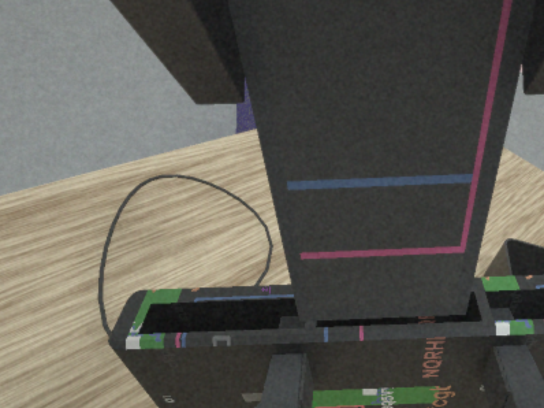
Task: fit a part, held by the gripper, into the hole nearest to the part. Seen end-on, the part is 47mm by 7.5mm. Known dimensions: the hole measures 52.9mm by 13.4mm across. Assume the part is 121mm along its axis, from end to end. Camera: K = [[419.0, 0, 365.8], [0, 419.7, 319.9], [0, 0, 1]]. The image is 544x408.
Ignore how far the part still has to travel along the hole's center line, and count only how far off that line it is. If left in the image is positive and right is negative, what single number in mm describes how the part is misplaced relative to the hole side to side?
+4.8 mm
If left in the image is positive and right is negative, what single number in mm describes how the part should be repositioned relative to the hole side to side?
-4.8 mm
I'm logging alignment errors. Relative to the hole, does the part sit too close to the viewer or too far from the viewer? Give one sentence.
It sits too close to the viewer.
